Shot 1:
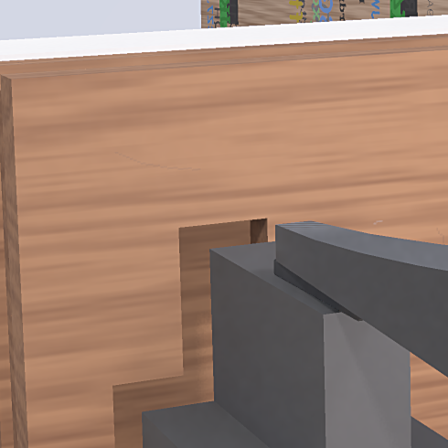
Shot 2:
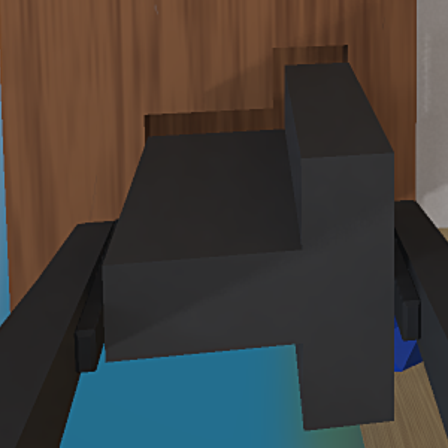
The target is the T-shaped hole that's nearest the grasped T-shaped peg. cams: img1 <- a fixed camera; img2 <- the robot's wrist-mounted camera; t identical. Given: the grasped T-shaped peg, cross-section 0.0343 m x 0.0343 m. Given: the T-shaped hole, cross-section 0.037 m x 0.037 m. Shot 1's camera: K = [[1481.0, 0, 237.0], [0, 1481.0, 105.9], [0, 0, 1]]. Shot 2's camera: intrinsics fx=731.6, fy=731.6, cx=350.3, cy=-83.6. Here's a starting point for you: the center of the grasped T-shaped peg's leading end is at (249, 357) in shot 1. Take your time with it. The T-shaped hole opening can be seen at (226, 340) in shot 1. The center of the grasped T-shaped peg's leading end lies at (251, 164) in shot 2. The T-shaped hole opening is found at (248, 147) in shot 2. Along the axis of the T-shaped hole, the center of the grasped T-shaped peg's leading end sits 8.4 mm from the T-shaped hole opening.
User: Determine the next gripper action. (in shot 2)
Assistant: It's lined up and straight, so guide it straight in.
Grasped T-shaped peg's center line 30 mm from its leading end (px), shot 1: (335, 418)
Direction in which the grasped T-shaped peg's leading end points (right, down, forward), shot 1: [-0.37, -0.11, 0.92]
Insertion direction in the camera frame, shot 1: [-0.37, -0.11, 0.92]
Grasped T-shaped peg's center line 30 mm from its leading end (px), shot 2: (252, 257)
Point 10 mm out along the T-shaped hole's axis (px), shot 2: (248, 170)
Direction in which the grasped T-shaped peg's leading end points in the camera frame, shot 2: [-0.14, -0.08, 0.99]
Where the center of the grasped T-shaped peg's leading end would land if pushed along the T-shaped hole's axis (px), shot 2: (250, 145)
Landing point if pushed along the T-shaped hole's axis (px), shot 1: (229, 342)
